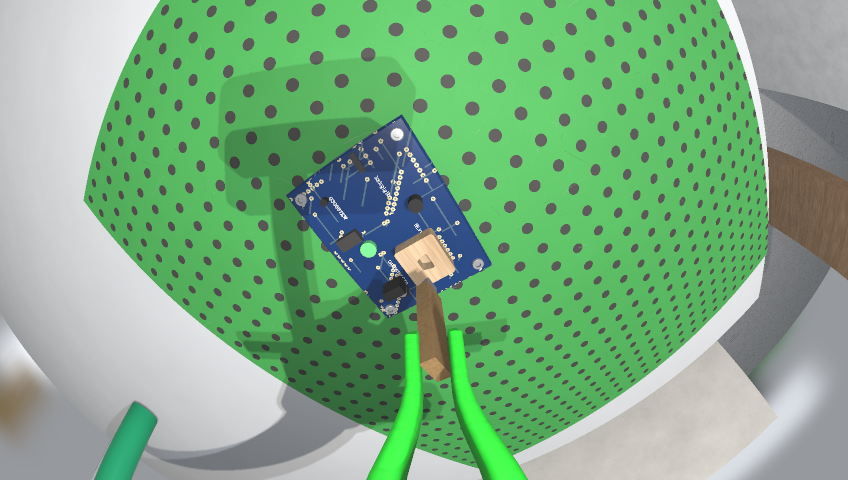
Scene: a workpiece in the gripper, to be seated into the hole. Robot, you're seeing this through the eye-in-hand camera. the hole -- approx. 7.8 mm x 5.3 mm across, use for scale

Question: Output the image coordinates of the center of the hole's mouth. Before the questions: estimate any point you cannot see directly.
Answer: (425, 263)

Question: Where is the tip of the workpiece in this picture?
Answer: (427, 284)

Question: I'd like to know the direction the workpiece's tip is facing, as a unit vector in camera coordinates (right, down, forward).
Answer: [-0.04, -0.44, 0.90]

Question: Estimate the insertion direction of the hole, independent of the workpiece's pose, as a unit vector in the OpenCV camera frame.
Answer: [-0.05, -0.44, 0.90]

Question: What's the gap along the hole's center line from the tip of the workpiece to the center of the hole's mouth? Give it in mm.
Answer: 8 mm

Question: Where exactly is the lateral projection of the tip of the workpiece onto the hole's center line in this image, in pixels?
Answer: (426, 273)

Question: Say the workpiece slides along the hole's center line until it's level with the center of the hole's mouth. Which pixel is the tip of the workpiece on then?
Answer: (426, 273)

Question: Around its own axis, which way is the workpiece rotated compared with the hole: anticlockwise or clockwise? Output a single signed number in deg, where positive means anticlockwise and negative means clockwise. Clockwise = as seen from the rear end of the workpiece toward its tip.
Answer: 0

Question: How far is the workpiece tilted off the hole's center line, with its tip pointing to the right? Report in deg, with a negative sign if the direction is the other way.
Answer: 0

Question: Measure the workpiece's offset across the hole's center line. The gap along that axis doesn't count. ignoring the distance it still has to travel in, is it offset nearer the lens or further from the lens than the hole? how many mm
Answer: further from the lens, 6 mm

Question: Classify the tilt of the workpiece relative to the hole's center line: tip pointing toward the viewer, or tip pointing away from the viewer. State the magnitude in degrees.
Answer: 0°

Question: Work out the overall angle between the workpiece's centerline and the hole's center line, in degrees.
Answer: 0°

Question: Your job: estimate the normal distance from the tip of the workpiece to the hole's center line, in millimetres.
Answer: 6 mm
